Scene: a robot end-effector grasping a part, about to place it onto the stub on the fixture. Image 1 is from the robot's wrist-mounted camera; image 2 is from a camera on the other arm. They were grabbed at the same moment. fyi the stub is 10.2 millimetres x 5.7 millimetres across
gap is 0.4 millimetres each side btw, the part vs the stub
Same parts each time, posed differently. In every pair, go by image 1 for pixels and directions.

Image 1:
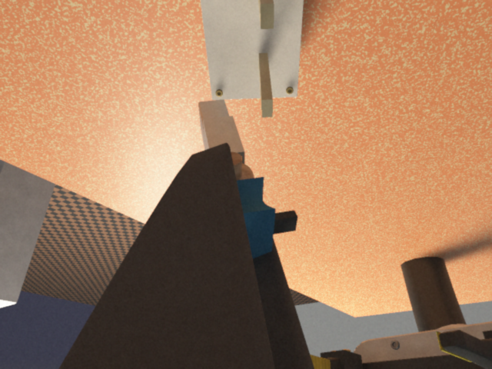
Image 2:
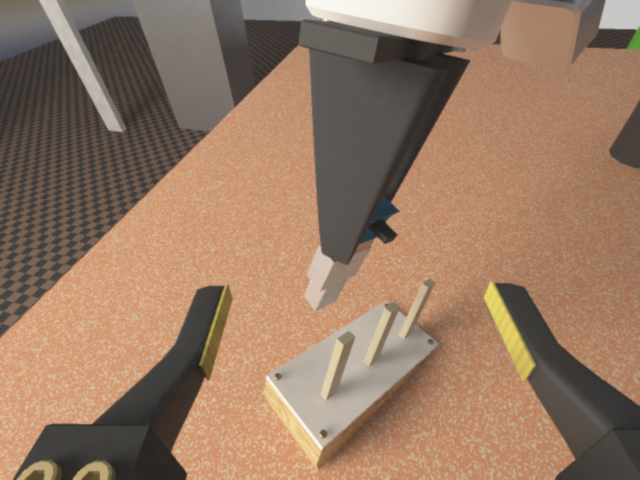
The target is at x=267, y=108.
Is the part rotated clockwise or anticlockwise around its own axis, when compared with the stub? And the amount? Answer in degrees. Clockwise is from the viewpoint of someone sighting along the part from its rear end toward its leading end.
Clockwise, 2.5 deg
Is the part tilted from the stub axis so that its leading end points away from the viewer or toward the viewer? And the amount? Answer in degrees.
Toward, 0.2 deg
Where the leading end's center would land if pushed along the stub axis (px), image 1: x=213, y=107

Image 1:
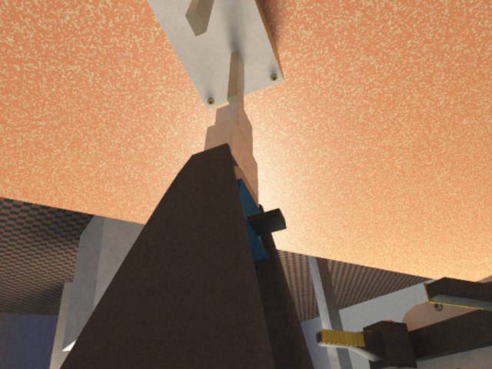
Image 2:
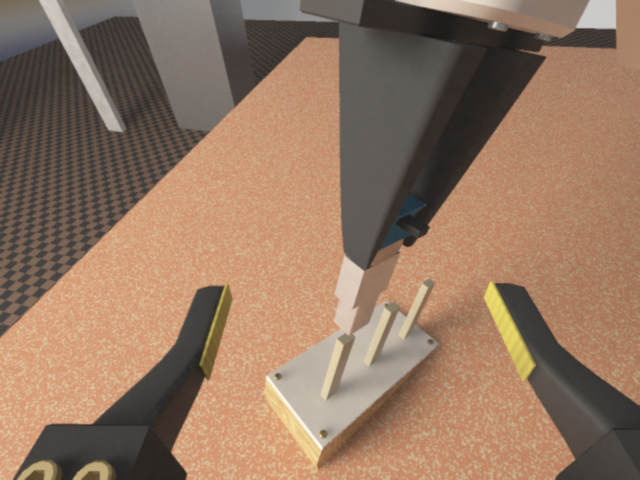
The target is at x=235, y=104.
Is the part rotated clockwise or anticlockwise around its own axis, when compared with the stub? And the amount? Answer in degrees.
0.0 deg
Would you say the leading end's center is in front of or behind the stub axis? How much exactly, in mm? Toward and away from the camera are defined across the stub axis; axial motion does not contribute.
0.0 mm
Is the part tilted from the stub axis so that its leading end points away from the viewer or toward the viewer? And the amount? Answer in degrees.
0.0 deg
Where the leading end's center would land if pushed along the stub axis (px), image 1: x=235, y=104
